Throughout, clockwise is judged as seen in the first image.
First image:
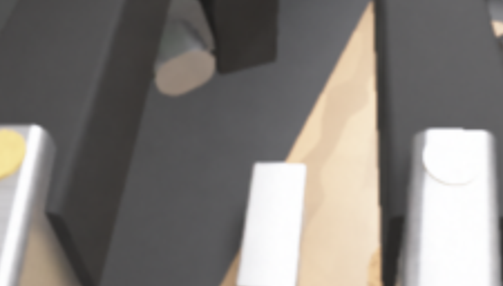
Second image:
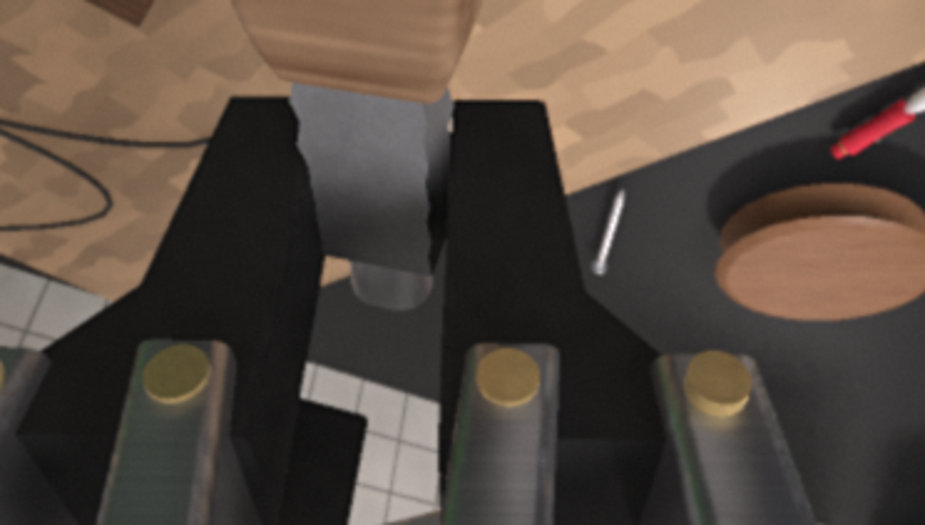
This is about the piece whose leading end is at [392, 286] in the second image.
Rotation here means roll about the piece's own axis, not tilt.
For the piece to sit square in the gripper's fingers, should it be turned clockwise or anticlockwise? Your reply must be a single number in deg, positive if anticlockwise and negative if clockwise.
-13
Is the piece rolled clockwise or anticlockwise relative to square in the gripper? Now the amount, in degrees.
13° anticlockwise
